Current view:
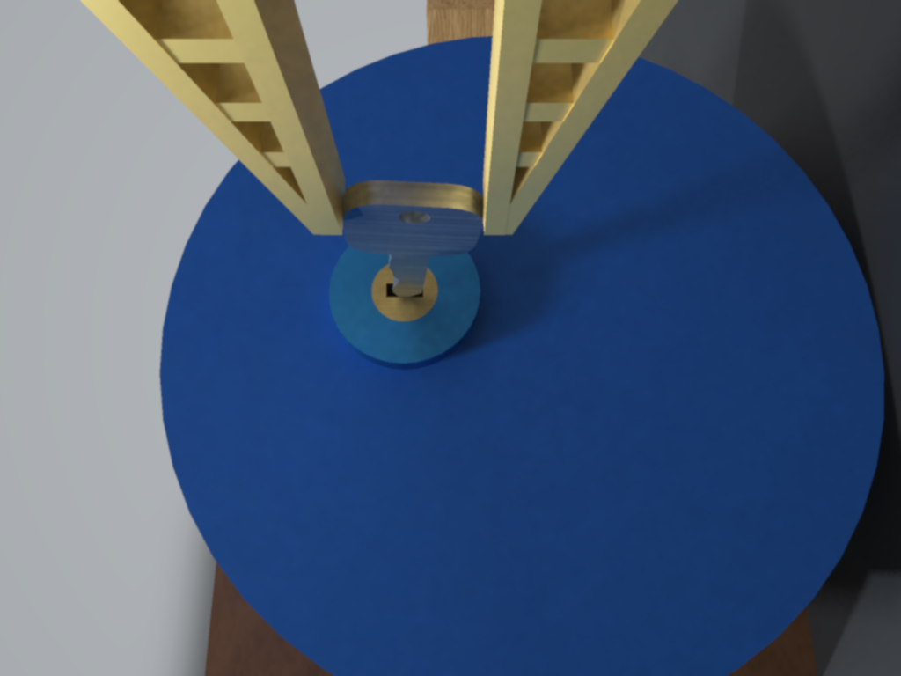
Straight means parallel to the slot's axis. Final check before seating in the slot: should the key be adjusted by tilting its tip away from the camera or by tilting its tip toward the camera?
It should be adjusted by tilting its tip 7° toward the camera.
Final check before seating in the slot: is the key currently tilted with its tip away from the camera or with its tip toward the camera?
It is tilted with its tip 7° away from the camera.
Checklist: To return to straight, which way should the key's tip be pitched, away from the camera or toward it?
The tip should be pitched 7° toward the camera.
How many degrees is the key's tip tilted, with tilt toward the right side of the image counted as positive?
-5°
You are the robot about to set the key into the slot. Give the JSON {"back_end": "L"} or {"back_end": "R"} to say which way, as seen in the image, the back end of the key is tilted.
{"back_end": "R"}
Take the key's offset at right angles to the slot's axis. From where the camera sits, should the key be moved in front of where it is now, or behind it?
behind
